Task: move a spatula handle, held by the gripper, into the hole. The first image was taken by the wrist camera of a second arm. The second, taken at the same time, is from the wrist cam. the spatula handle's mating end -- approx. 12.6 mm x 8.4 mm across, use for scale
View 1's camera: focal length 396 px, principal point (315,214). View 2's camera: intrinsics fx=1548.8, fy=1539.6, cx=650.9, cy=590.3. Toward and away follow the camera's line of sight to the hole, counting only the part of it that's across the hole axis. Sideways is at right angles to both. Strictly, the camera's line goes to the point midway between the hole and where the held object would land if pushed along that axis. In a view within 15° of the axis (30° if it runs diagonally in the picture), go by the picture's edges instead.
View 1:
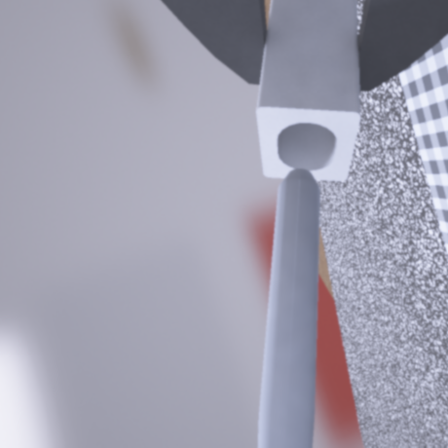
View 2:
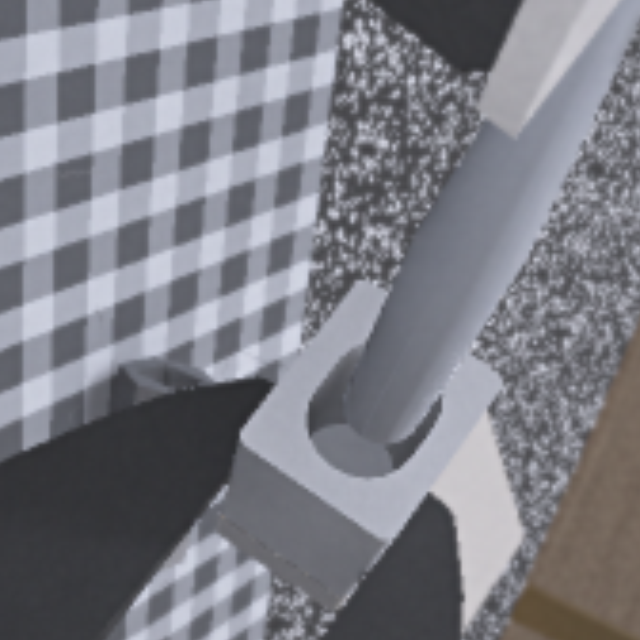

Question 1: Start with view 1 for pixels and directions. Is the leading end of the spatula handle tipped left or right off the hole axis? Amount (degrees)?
0 deg
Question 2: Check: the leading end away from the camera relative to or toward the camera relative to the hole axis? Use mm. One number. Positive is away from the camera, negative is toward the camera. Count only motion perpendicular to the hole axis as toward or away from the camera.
-1.7
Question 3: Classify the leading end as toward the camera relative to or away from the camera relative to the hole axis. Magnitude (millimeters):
toward, 1.7 mm
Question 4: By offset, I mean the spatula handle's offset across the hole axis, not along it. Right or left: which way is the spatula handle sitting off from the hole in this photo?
left
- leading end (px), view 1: (300,178)
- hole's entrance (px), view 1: (306,148)
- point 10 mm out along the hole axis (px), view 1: (304,187)
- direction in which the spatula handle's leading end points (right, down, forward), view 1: [0.03, -0.88, 0.47]
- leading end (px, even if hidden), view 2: (387,402)
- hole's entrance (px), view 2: (375,408)
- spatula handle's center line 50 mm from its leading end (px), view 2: (488,216)
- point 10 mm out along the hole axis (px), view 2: (389,382)
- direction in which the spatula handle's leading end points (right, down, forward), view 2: [-0.32, 0.18, 0.93]
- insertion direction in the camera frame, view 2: [-0.32, 0.18, 0.93]
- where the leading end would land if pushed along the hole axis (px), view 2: (374,425)
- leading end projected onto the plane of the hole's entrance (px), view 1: (302,143)
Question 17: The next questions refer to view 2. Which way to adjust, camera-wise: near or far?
Far.
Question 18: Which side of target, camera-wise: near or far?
Near.
